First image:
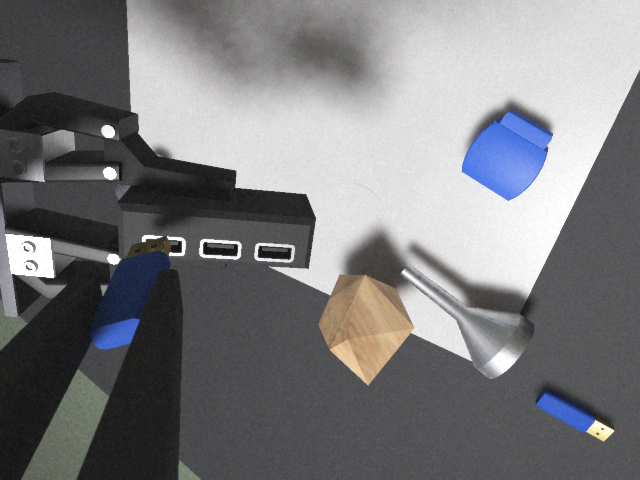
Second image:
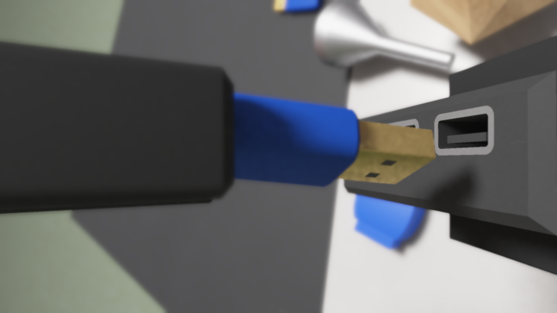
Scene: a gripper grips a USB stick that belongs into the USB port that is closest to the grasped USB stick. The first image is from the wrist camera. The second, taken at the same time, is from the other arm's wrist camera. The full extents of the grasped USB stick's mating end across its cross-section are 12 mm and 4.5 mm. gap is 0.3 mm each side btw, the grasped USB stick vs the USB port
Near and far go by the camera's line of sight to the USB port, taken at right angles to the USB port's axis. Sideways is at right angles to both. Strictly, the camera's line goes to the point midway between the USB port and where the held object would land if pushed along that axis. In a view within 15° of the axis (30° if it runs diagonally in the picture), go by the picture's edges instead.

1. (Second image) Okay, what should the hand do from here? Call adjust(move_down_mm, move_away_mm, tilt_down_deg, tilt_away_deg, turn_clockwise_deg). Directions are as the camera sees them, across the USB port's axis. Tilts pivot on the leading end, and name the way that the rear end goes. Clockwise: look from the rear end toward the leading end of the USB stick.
adjust(-4.3, 2.4, 5, -1, 21)

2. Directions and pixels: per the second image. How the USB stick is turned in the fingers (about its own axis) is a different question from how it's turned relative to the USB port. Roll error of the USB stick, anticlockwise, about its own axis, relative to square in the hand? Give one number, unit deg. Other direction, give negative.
14.1

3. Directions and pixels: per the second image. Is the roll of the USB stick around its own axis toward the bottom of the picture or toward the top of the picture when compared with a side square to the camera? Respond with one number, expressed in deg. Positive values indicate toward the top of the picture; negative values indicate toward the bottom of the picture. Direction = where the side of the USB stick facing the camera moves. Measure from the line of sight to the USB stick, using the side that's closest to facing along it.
24.8

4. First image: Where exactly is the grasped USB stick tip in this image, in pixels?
(151, 245)

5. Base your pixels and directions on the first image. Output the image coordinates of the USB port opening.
(163, 245)

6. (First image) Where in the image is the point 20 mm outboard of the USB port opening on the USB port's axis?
(153, 271)

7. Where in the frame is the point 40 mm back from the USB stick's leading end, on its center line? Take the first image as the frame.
(123, 322)

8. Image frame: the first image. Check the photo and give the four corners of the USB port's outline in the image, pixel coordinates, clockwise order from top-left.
(145, 238), (182, 240), (181, 253), (145, 251)

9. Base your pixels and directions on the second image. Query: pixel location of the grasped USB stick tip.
(413, 159)

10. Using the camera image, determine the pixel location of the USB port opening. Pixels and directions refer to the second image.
(461, 132)

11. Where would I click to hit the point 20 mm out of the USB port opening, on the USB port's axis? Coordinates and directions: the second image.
(347, 129)

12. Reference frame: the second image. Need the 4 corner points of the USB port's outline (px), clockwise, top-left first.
(438, 120), (488, 113), (488, 146), (438, 149)

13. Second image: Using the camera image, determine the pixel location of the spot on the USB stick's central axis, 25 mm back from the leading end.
(252, 141)

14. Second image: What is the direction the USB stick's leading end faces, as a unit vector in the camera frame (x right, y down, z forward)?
[0.97, 0.10, 0.22]

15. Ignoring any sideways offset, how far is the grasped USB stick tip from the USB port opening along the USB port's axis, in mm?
10 mm

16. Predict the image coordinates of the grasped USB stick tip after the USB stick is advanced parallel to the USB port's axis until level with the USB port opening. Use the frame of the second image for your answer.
(470, 159)

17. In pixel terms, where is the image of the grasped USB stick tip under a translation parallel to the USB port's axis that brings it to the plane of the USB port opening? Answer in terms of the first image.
(157, 233)

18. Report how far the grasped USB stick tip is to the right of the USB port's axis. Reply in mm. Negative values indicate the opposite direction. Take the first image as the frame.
-4

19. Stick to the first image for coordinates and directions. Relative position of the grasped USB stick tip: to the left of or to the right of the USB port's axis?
left
